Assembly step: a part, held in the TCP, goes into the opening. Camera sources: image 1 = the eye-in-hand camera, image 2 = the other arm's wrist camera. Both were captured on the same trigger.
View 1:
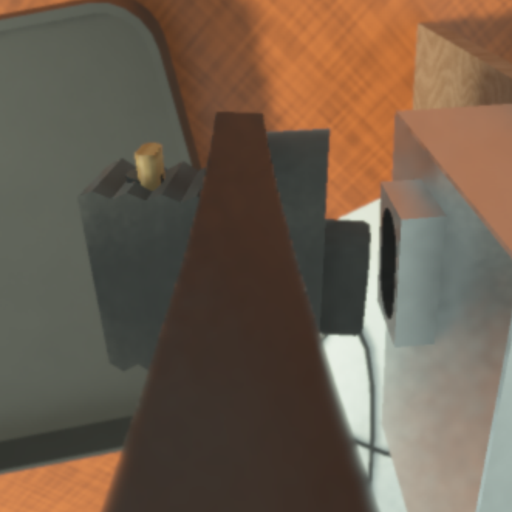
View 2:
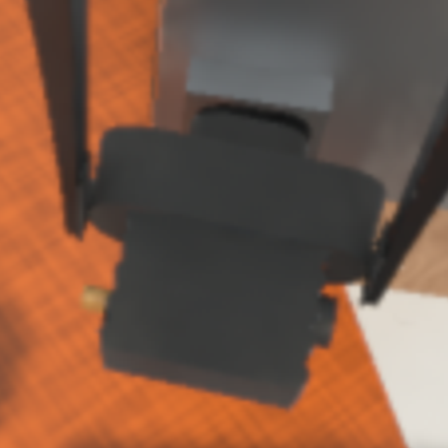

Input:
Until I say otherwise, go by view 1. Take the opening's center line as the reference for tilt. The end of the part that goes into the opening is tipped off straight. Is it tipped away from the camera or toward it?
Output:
toward
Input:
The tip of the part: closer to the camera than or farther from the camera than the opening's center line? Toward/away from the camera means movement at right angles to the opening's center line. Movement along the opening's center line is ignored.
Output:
Closer
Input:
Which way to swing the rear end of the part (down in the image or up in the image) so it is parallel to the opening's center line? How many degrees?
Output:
8° down
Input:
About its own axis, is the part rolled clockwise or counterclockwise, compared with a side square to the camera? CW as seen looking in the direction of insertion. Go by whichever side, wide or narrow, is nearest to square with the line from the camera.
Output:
Clockwise
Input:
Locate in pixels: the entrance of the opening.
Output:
[387, 265]
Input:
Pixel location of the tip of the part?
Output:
[365, 280]
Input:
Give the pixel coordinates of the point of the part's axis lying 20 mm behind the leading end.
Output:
[242, 274]
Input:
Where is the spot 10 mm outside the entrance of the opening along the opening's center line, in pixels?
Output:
[329, 269]
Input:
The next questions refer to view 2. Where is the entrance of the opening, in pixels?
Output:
[252, 127]
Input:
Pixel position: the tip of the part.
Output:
[249, 132]
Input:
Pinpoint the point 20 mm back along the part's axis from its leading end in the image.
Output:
[226, 245]
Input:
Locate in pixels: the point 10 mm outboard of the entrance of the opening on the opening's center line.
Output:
[246, 177]
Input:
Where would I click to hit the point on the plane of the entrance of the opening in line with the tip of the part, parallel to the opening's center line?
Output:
[252, 108]
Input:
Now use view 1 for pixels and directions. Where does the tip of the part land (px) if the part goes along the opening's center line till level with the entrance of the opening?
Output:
[394, 277]
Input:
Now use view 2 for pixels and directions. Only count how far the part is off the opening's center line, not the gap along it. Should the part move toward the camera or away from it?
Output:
away
